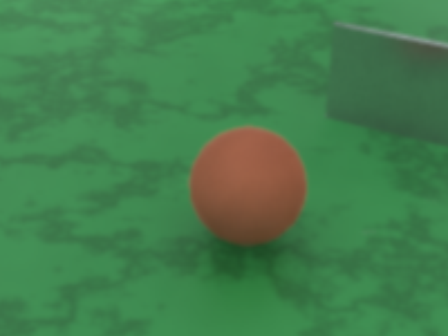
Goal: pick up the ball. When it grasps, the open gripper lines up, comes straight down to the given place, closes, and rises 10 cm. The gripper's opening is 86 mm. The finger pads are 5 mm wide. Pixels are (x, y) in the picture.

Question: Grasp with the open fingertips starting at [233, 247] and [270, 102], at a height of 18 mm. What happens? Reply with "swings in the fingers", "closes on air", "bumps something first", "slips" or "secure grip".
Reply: secure grip
